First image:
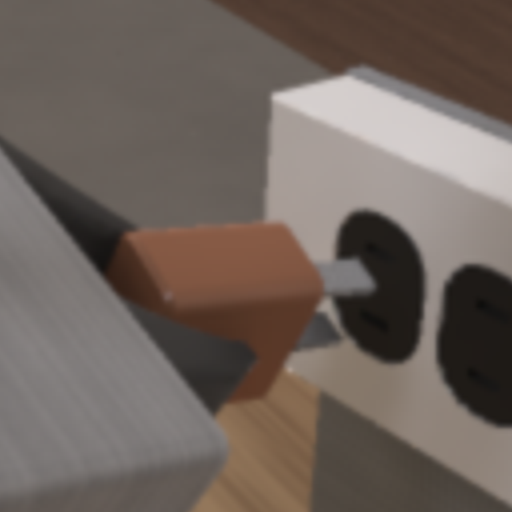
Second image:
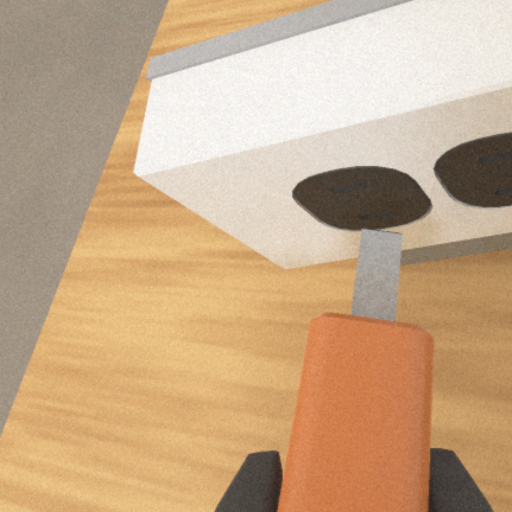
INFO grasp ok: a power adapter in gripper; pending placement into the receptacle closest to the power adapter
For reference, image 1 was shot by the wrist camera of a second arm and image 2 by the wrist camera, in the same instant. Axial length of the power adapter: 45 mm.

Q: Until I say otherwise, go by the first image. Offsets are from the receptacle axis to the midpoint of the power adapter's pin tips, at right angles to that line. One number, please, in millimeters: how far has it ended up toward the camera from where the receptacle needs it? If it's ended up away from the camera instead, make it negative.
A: +3.3 mm
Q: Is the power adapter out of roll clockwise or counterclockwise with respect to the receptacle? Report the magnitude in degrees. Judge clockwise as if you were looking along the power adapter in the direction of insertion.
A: 23° clockwise
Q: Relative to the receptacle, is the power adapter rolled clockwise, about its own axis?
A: Yes
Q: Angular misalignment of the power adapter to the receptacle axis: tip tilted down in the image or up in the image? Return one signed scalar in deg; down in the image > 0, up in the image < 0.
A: +11
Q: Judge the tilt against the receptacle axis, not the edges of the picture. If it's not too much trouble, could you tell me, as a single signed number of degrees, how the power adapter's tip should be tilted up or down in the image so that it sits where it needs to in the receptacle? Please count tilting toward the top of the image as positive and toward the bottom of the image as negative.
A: +11°
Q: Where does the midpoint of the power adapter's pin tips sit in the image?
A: (350, 302)
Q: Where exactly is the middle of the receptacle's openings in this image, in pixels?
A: (377, 287)
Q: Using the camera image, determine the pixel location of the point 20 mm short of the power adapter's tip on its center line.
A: (252, 313)
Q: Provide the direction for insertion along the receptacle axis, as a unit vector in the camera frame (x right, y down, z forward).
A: [0.73, -0.25, 0.64]
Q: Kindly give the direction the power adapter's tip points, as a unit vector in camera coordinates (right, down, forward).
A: [0.78, -0.07, 0.62]
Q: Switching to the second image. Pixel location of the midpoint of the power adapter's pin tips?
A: (380, 250)
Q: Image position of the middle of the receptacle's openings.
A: (363, 202)
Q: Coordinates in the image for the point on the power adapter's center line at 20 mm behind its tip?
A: (366, 380)
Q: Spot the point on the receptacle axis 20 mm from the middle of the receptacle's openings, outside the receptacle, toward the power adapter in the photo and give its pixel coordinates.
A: (369, 321)
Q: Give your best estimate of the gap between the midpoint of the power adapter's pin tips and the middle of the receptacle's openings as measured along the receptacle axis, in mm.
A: 9.6
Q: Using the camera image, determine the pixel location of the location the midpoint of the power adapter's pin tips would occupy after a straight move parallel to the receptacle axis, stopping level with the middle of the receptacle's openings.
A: (377, 195)
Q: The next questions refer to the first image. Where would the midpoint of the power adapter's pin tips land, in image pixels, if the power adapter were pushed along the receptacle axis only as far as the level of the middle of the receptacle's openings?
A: (390, 287)
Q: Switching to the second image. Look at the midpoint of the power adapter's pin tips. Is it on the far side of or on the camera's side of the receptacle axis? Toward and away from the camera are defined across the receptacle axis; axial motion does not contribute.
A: Camera's side
